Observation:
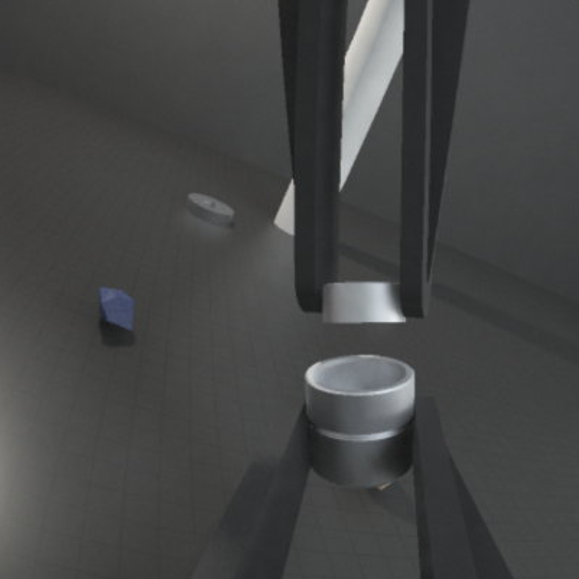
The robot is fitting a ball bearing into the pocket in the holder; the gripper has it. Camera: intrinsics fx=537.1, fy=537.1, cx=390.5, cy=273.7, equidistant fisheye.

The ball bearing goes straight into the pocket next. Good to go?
Not yet. Tilt the ball bearing's tail end 15° nearer to the camera, pivoting on its leading end. Shift the ball bearing 1 mm to the left and 5 mm nearer to the camera. Then push it straight in.
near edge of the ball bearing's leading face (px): [364, 322]
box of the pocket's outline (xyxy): [317, 358, 402, 388]
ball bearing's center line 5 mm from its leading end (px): [363, 300]
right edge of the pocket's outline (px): [402, 371]
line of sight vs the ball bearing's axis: 90°
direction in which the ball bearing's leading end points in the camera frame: [0.01, 1.00, -0.09]
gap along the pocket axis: 10 mm
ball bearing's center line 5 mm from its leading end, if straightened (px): [363, 300]
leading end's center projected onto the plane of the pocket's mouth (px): [364, 364]
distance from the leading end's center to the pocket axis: 5 mm
